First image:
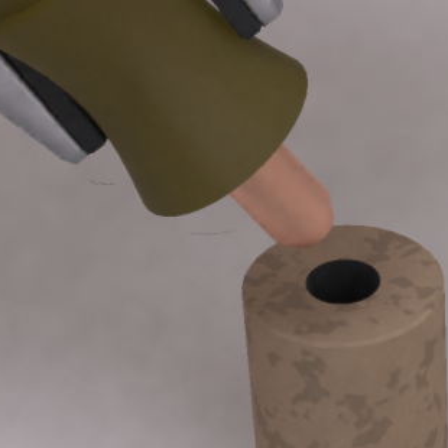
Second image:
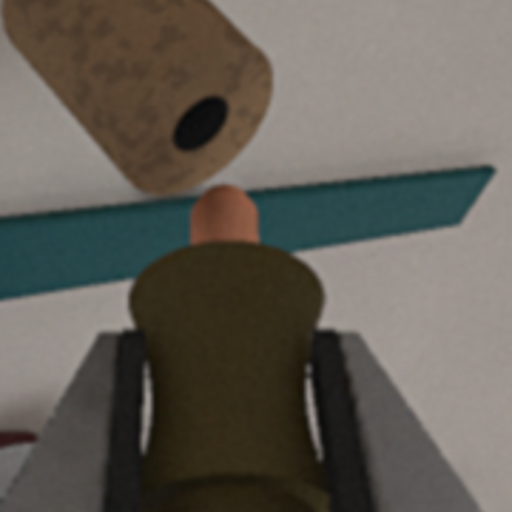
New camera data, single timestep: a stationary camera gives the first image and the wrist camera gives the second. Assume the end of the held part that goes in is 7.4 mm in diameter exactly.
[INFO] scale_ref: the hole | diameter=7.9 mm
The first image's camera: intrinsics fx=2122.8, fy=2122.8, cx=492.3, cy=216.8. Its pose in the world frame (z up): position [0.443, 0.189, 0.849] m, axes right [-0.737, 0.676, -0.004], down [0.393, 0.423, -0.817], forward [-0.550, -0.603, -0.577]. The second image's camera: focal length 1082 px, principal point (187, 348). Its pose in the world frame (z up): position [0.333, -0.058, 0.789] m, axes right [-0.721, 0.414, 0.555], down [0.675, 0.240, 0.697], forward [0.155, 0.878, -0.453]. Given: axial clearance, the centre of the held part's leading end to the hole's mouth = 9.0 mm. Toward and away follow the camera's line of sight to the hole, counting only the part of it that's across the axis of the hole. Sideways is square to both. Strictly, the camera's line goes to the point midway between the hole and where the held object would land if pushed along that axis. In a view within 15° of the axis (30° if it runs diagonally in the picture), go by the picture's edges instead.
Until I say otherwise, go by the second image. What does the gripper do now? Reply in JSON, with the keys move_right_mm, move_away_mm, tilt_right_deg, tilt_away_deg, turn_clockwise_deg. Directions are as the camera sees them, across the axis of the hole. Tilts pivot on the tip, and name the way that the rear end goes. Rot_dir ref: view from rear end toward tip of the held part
{"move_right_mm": 3.8, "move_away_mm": -0.9, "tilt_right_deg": 28, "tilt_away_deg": 20, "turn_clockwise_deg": 0}
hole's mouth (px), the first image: (343, 281)
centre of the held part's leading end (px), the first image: (314, 229)
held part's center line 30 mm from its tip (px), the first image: (122, 29)
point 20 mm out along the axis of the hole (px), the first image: (334, 121)
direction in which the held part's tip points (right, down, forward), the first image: [0.55, 0.63, 0.55]
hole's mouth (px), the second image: (200, 124)
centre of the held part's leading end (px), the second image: (223, 199)
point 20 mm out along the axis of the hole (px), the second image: (305, 237)
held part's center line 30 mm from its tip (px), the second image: (229, 429)
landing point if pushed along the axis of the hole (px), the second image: (179, 150)
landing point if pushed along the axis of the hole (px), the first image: (318, 299)
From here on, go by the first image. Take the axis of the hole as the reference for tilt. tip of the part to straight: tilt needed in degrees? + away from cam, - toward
-2°
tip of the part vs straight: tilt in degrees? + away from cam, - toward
+2°
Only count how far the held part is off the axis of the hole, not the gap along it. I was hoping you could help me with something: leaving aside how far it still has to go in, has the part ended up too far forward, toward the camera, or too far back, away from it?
forward
